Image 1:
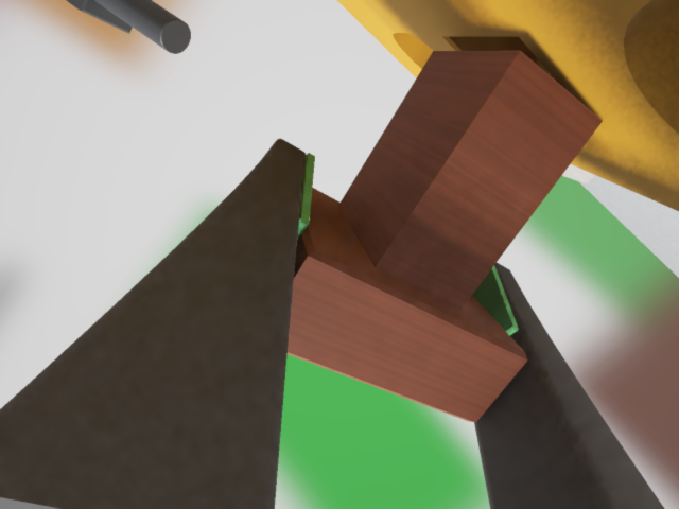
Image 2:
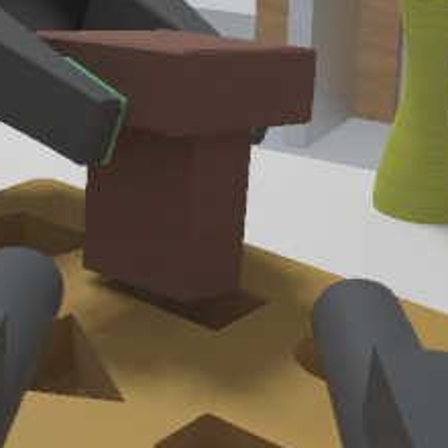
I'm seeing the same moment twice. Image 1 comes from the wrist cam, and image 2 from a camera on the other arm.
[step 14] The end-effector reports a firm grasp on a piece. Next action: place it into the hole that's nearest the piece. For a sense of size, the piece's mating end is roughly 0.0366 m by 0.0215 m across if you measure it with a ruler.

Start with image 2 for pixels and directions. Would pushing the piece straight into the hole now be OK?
No. Tilt the piece's rear end 3° left and 8° to the near side, pivoting on its tip. Twist it 2° counterclockwise, as seen from its rear end. Shift the piece 7.0 mm right and 2.4 mm to the near side. Then push it straight in.
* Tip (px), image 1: (506, 81)
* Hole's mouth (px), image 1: (508, 76)
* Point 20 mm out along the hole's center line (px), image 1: (445, 146)
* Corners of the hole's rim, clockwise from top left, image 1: (445, 39), (519, 40), (590, 124), (501, 99)
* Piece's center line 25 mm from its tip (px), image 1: (436, 184)
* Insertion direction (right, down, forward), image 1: [0.64, -0.72, -0.26]
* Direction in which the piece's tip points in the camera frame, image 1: [0.52, -0.82, -0.25]
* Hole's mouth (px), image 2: (186, 292)
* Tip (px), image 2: (159, 277)
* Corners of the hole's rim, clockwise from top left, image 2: (104, 284), (160, 259), (269, 300), (215, 329)
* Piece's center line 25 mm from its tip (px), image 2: (165, 184)
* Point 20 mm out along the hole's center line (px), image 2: (188, 221)
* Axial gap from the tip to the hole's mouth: 2.8 mm
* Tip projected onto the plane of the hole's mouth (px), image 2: (159, 287)
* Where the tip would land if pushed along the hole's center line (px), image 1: (516, 69)
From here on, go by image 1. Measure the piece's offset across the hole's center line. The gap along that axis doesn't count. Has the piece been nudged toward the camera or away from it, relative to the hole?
Toward it
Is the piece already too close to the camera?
Yes
